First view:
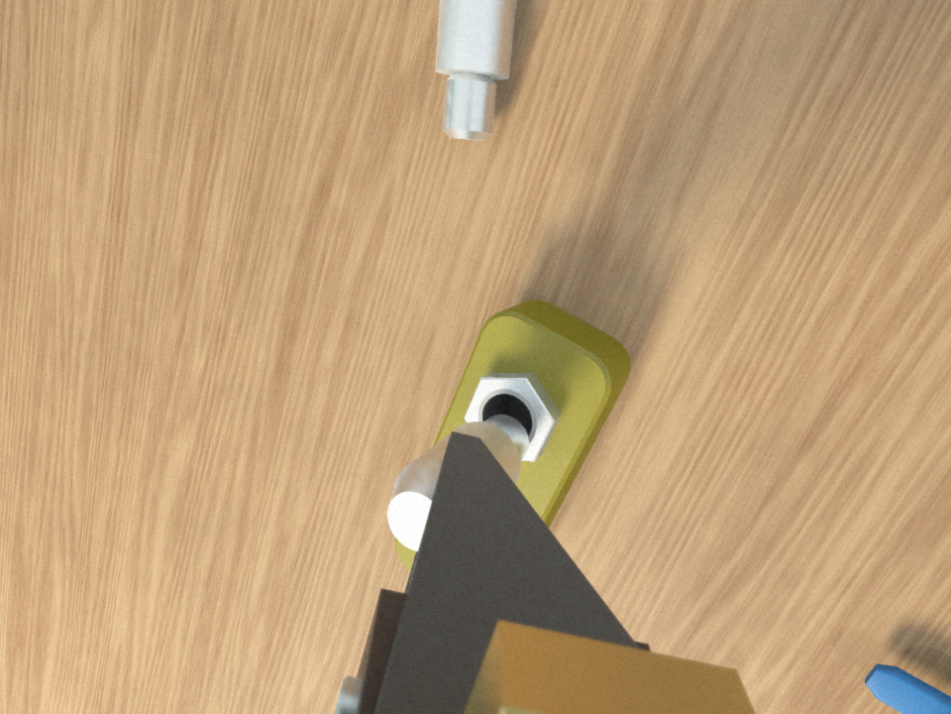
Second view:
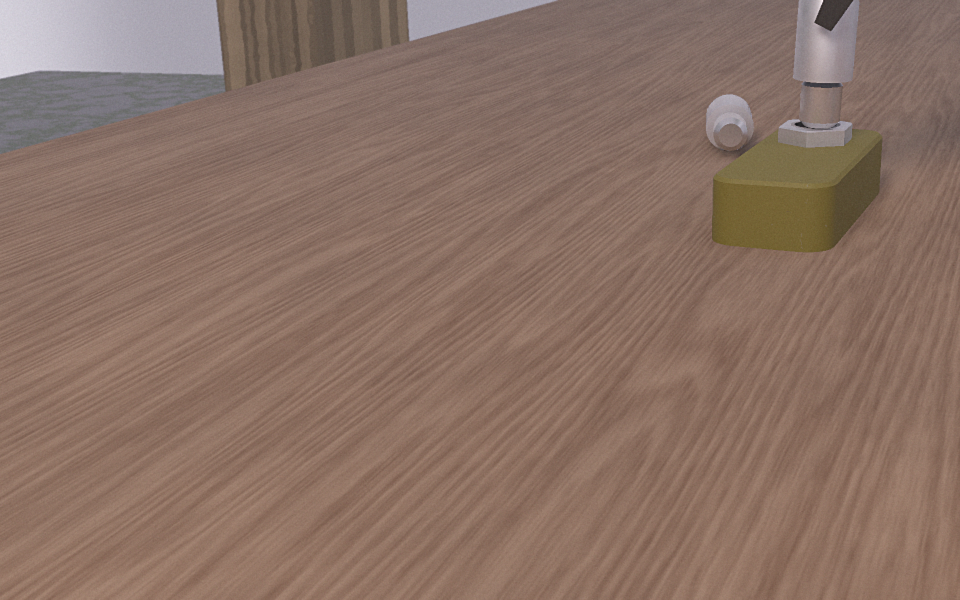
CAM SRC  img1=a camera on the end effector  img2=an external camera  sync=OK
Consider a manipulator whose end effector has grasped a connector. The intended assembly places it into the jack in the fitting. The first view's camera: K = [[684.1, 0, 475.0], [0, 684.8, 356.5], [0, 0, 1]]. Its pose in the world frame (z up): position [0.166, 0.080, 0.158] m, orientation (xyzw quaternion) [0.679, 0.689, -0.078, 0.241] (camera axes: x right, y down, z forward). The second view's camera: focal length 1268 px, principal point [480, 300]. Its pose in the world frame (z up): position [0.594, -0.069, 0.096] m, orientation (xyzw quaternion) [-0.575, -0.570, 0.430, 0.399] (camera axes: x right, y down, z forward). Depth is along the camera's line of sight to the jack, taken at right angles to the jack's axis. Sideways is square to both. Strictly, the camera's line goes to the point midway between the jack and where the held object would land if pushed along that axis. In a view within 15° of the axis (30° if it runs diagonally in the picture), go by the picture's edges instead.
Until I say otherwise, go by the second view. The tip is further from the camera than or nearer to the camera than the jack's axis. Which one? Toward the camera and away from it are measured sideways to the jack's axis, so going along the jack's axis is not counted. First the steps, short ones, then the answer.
The second view: tip at [818, 125], jack at [815, 124]
The first view: tip at [507, 437], jack at [506, 419]
Let g be the gap along the axis, d the offset away from the second view's camera, and s the offset to the right in the second view
s ≈ 1.0 mm
In the second view it looks -0.4 mm out along the axis: 0.98 g + 0.18 d = -0.4
In the first view it looks 2.3 mm out along the axis: 0.5 g - 0.69 d - 0.53 s = 2.3
Solving: g = 0.3 mm, d = -3.9 mm
=> nearer

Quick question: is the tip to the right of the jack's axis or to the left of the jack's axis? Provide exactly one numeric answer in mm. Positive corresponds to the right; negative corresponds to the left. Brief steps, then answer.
Tip at [818, 125], jack at [815, 124]
Gap along the axis ≈ 0.3 mm
Pushed straight in, it lands at [818, 126]
Its miss has a component of 3.3 px to the right
Scale that way ≈ 3.47 px/mm
Offset = 3.3 / 3.47 = 1.0 mm
=> 1.0

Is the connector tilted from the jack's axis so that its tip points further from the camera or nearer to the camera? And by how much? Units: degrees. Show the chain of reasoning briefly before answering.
If it were straight, the connector would be seen about 79° from end-on
It's seen about 79° from end-on
Its rear end leans 79 - 79 = 0°
=> 0°

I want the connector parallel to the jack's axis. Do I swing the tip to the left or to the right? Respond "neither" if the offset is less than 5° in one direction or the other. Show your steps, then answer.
Tip at [818, 125]
20 mm back along its center line: [824, 57]
If it were straight, that would be at [821, 57]
The difference has a component of 2.6 px to the right
At about 3.56 px/mm, that's 2.6 / 3.56 = 0.7 mm
Its rear end leans asin(0.7 / 20) = 2° that way, so its tip points to the left
=> neither
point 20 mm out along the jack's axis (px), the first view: [467, 449]
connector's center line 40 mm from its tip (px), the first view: [423, 514]
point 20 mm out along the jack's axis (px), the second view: [818, 57]
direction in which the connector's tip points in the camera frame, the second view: [0.01, 0.95, 0.32]
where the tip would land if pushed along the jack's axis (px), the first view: [507, 436]
